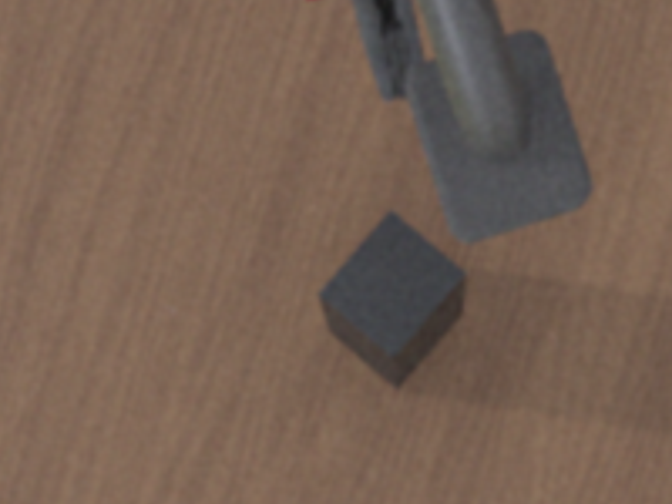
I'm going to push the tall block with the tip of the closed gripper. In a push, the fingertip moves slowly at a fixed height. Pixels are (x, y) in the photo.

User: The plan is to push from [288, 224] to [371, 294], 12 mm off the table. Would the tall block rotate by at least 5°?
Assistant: No.
